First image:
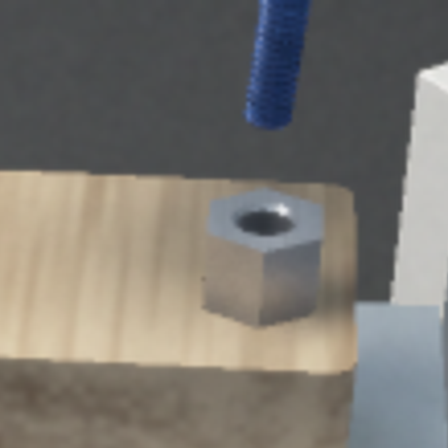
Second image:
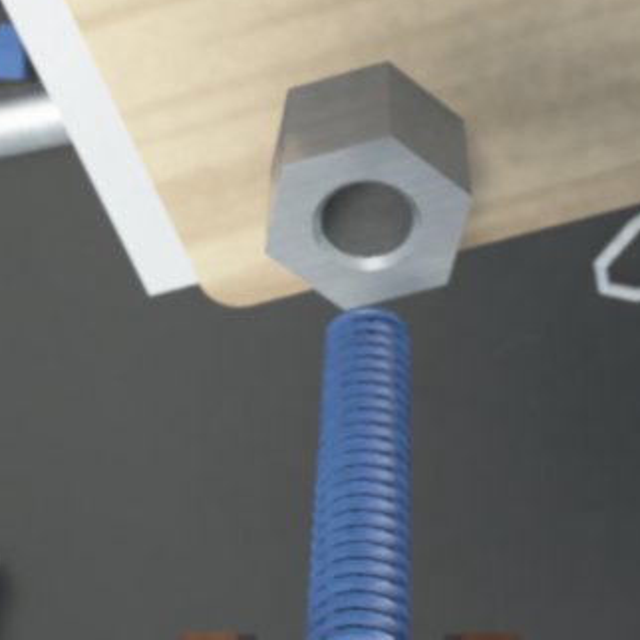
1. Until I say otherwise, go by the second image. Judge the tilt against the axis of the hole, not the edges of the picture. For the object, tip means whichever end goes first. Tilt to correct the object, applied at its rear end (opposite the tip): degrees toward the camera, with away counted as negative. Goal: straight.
5°
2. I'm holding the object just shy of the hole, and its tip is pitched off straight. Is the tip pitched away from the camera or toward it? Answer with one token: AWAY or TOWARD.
TOWARD
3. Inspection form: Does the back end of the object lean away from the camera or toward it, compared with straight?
The back end leans 5° away from the camera.
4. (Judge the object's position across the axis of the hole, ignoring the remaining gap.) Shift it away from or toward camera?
Away
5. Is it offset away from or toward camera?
Toward
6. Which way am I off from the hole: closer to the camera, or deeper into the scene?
Closer to the camera.
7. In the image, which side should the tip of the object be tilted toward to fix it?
Left
